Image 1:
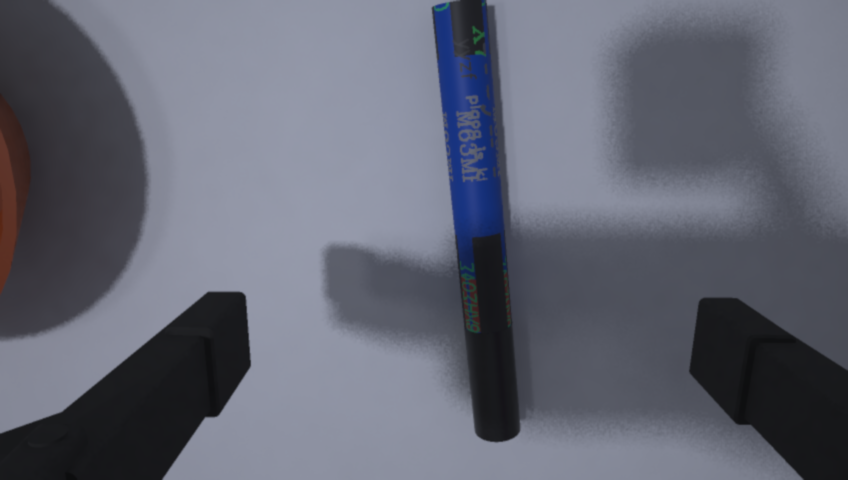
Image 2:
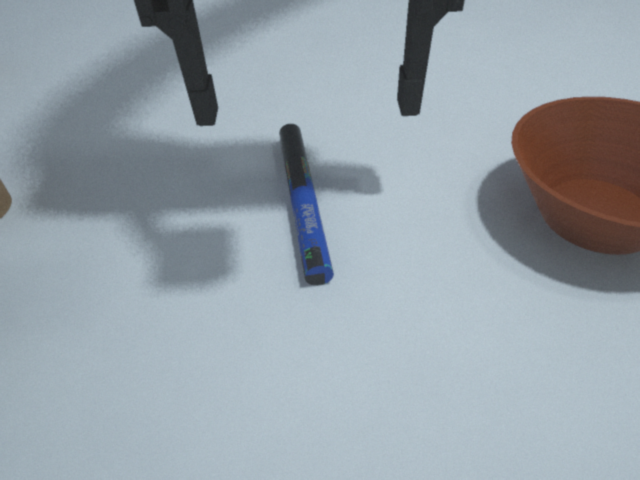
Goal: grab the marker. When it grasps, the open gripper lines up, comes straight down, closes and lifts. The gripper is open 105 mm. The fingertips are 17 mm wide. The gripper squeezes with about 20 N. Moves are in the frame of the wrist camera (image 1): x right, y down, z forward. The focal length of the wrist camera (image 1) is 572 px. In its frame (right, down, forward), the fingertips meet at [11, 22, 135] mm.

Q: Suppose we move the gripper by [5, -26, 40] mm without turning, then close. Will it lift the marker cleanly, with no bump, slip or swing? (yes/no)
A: no

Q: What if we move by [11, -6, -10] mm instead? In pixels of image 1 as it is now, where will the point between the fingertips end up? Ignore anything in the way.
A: [525, 315]

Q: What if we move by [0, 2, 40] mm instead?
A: [459, 320]

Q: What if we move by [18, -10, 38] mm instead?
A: [518, 279]

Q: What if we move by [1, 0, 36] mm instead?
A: [463, 313]

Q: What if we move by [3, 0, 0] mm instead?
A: [484, 333]

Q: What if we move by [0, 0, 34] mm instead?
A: [459, 314]

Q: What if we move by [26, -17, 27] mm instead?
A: [554, 256]

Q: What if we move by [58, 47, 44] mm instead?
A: [642, 459]
